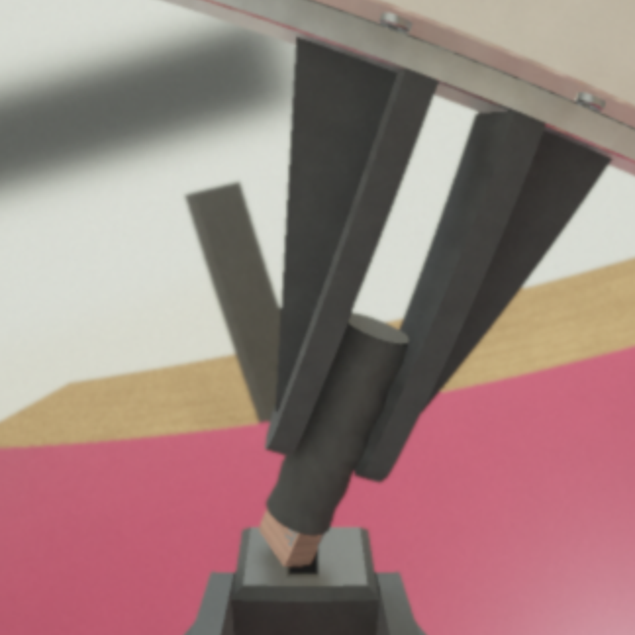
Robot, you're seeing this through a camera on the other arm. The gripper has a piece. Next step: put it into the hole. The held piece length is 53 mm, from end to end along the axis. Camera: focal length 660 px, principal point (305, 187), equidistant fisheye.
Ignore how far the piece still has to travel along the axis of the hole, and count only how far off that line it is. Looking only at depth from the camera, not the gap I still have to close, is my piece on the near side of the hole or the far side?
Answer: It's on the far side.
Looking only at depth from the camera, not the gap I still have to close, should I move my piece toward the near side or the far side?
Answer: Toward the near side.
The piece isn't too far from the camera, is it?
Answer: Yes, it is.
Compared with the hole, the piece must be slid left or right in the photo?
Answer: Right
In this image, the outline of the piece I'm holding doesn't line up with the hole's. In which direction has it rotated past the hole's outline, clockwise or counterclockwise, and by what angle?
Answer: Counterclockwise, 30°.
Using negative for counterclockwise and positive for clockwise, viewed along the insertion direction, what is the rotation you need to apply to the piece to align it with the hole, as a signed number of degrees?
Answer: +30°
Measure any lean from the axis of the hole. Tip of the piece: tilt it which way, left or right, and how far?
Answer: 19° to the right
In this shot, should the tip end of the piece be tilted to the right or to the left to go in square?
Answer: It should be tilted to the right.
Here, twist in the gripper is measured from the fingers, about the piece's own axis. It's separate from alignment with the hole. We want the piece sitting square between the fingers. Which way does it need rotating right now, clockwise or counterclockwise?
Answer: It needs rotating clockwise, by 30°.
